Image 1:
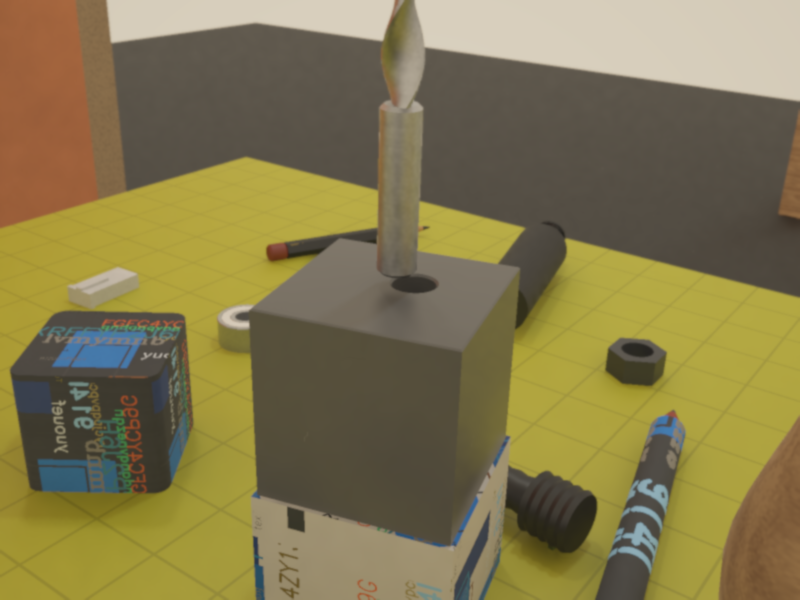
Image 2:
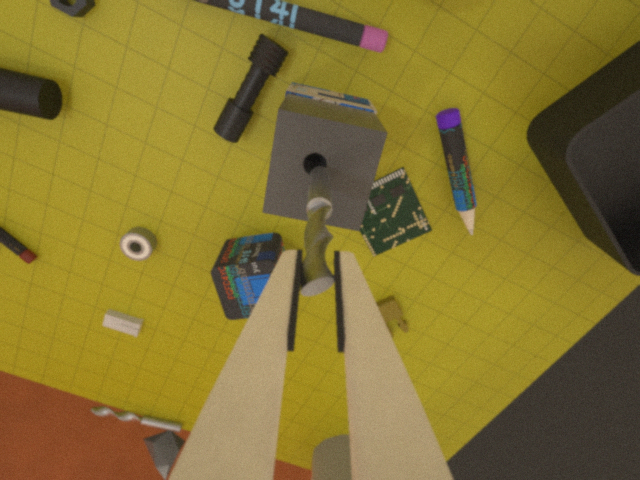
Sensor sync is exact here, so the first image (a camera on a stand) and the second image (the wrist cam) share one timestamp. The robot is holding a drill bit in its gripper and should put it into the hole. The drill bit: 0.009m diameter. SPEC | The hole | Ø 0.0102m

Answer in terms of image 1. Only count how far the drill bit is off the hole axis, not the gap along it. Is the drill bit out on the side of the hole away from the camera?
No
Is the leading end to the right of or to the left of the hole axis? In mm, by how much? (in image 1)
left, 4.0 mm
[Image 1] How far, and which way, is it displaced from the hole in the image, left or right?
4.0 mm left
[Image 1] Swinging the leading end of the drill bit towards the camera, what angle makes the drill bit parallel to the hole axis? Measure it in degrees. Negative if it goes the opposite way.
0
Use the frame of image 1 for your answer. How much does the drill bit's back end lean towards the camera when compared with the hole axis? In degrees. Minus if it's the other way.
0
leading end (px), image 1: (396, 272)
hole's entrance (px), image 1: (414, 283)
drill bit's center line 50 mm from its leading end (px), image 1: (403, 42)
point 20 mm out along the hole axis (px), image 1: (417, 198)
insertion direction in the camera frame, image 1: [-0.02, 0.91, 0.41]
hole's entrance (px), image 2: (314, 165)
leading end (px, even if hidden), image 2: (320, 175)
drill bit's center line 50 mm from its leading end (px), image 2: (318, 226)
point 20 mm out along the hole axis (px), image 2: (313, 180)
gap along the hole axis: 3.3 mm
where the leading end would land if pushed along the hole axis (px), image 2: (320, 173)
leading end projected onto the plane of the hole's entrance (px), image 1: (396, 285)
